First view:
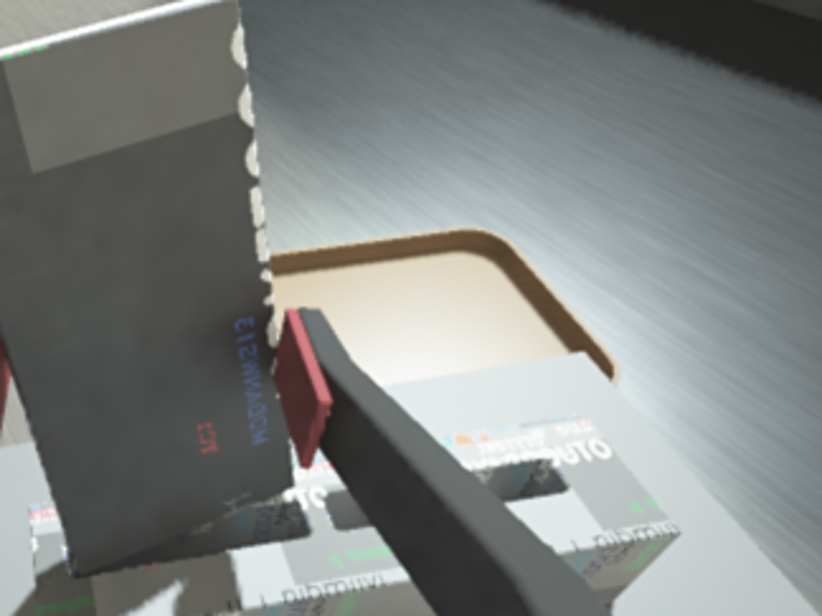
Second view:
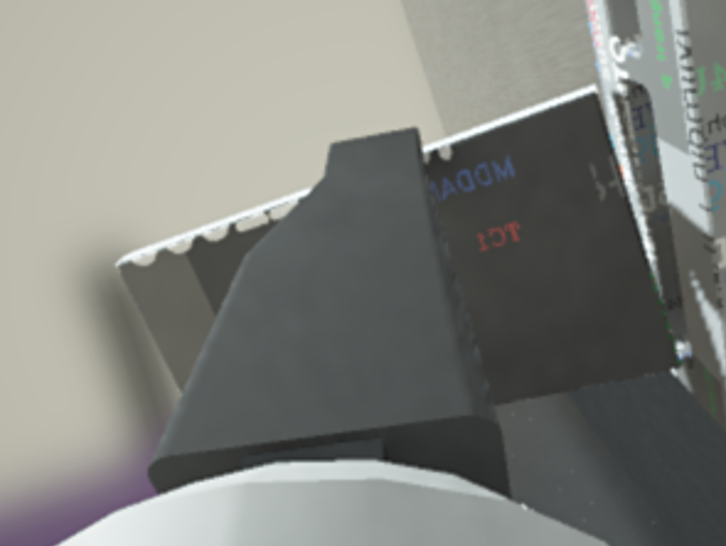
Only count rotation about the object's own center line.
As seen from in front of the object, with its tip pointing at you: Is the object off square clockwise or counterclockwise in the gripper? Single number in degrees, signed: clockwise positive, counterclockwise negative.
18
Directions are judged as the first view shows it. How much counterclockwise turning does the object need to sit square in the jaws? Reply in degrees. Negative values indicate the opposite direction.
-18
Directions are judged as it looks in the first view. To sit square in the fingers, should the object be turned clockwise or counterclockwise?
clockwise
